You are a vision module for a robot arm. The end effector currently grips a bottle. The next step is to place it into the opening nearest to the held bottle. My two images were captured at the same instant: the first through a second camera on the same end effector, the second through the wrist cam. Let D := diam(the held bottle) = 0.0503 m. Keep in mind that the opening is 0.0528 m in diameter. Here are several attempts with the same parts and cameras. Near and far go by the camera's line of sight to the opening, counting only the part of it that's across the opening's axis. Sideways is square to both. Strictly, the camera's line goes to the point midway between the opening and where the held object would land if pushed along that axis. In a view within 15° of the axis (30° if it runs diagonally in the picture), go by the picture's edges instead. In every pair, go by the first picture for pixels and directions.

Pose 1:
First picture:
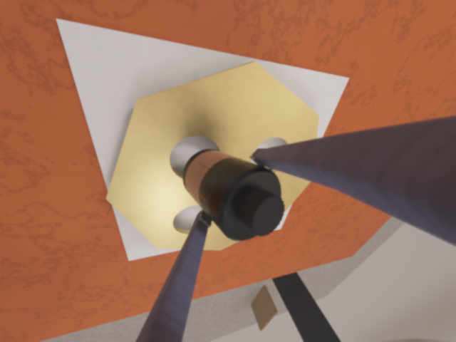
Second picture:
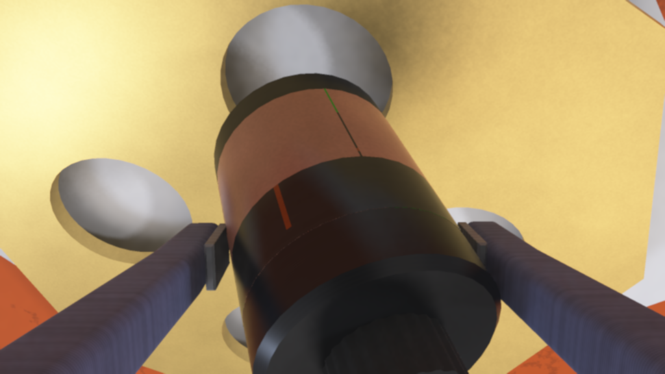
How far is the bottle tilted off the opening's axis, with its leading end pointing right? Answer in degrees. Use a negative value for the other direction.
-16

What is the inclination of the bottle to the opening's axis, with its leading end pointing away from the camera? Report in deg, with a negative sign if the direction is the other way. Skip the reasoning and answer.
10

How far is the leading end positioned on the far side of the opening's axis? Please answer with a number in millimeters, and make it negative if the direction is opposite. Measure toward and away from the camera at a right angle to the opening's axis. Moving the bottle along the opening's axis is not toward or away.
8

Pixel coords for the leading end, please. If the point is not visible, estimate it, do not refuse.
[207, 174]

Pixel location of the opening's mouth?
[196, 160]

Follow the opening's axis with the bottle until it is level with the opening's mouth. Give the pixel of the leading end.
[203, 164]

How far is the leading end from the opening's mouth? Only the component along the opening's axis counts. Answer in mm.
18 mm

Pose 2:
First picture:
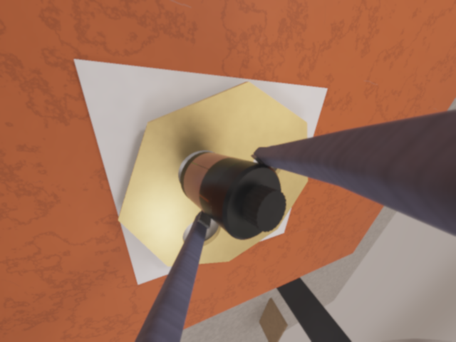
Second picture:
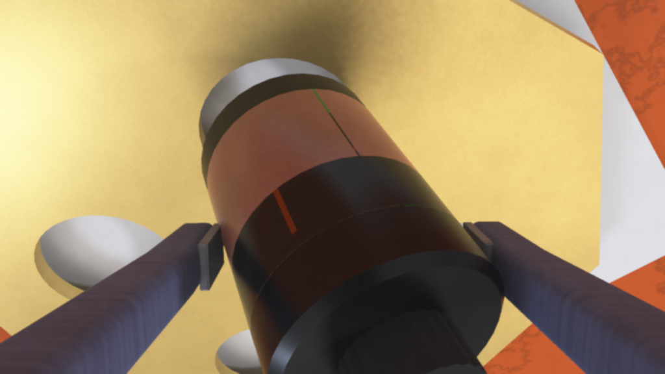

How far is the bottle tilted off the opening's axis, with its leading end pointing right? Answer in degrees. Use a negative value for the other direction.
-15

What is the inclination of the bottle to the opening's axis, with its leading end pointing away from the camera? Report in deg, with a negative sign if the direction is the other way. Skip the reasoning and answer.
6

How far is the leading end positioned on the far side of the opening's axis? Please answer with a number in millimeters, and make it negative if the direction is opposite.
-7

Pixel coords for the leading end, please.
[204, 177]

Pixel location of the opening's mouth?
[202, 173]

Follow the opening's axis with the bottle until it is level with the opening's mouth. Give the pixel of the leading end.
[199, 168]

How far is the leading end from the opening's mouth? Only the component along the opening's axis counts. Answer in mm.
20 mm
